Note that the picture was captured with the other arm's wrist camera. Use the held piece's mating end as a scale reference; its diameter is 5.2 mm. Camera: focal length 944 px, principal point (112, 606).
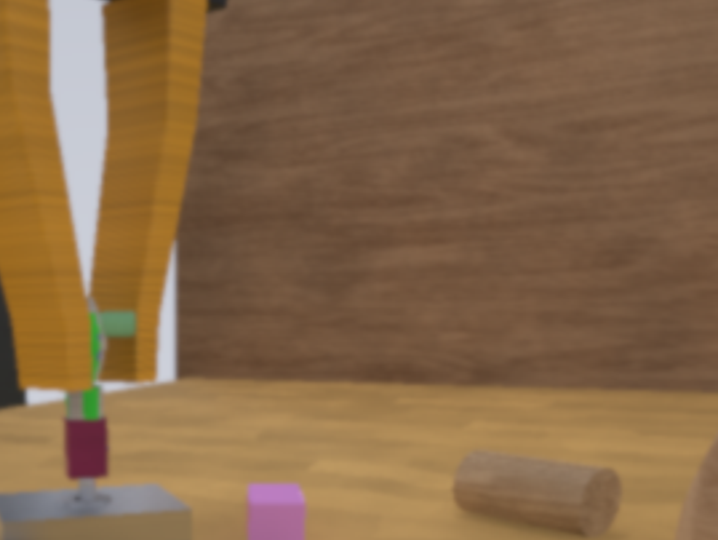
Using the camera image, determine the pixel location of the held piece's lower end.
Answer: (87, 498)
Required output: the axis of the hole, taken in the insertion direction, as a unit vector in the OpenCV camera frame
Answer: [0.02, 0.95, 0.31]
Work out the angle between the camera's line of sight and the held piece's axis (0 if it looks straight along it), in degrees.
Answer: 79
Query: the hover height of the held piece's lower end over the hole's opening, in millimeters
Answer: 0.2
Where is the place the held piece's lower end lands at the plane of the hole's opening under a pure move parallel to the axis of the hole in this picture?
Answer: (87, 498)
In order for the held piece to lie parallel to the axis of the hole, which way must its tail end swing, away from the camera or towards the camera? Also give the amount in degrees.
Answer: Hard to tell from this view: somewhere between 6 degrees towards and 24 degrees away. A closer look or another angle would help.
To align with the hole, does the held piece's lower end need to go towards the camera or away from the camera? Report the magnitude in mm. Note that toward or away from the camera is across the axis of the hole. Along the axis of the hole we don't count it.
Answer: Can't tell exactly from this view: probably between 9.0 mm towards and 9.0 mm away. A closer look or another angle would help.
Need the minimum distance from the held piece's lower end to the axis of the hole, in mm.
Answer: 1.5
